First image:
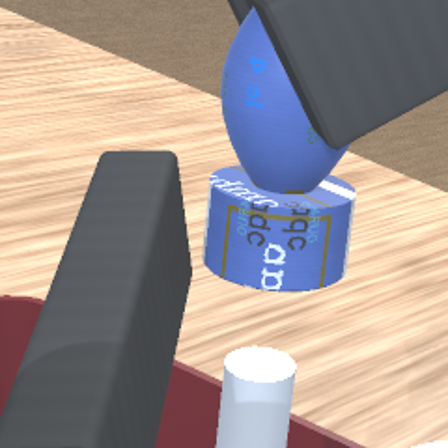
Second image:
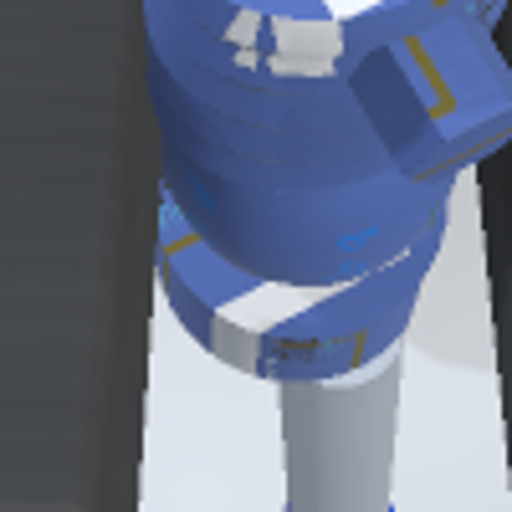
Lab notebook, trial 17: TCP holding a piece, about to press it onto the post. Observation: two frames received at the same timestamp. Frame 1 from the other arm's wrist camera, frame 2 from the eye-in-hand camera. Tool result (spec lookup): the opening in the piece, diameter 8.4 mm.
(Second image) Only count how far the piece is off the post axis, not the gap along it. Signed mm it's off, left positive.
2.4 mm
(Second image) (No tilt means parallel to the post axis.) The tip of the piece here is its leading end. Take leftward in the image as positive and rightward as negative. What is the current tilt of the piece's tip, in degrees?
3°
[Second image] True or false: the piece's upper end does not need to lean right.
true
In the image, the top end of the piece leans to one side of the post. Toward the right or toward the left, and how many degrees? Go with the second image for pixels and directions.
Toward the right, 3°
